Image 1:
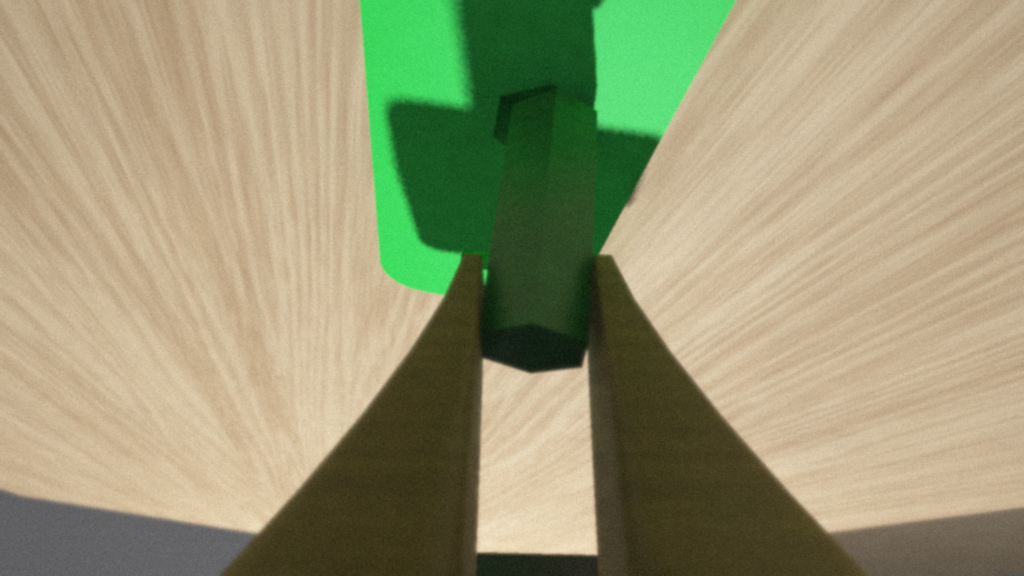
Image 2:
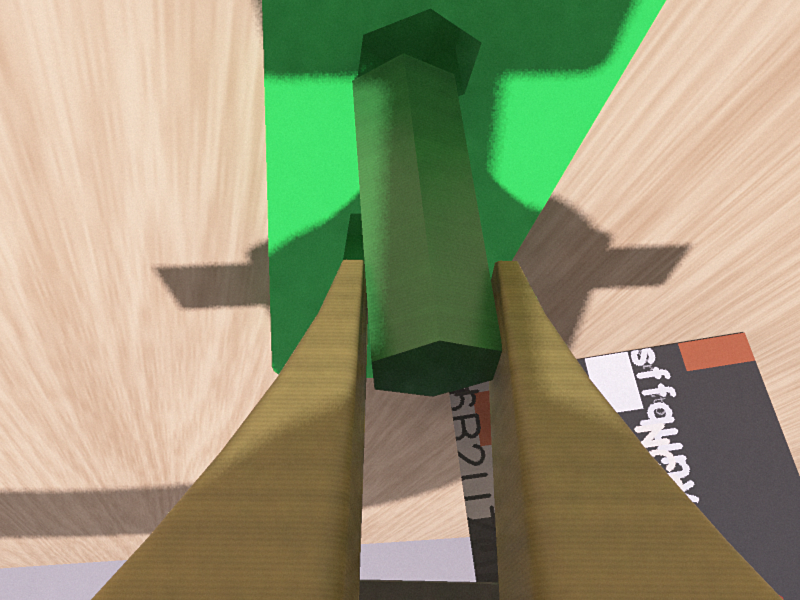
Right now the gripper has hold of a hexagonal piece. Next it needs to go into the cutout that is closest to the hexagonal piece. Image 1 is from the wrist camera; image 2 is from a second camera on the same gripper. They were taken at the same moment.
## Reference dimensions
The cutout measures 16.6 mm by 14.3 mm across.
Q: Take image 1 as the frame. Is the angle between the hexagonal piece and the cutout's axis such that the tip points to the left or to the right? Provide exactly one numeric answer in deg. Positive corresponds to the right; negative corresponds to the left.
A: -1
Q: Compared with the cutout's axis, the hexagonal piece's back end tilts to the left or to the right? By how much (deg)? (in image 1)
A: 1° right
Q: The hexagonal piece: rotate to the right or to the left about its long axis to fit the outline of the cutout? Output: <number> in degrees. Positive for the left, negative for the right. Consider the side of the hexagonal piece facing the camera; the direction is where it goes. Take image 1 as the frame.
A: -10
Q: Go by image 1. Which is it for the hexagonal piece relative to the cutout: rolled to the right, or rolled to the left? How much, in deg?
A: 10° left
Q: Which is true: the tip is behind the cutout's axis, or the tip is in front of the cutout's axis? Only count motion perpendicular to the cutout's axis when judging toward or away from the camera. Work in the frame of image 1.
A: in front
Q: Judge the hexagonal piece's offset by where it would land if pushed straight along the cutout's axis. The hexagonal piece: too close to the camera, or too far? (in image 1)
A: Too close
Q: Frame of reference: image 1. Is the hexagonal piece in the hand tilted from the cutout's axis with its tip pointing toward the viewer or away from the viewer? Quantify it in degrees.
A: 1° toward
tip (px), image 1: (553, 127)
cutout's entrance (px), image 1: (541, 126)
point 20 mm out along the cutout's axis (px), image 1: (527, 227)
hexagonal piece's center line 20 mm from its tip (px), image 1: (543, 234)
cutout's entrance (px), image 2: (417, 66)
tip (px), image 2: (403, 99)
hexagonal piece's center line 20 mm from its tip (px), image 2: (419, 231)
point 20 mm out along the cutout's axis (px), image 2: (437, 196)
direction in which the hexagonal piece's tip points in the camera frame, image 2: [-0.08, -0.87, 0.48]
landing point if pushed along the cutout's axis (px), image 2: (401, 83)
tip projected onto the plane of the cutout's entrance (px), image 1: (554, 114)
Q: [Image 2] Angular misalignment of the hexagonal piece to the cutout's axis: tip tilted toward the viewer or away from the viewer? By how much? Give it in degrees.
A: 1° away
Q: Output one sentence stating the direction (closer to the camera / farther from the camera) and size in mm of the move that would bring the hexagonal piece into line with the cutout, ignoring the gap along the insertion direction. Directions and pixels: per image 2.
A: Move it 2.4 mm closer to the camera.
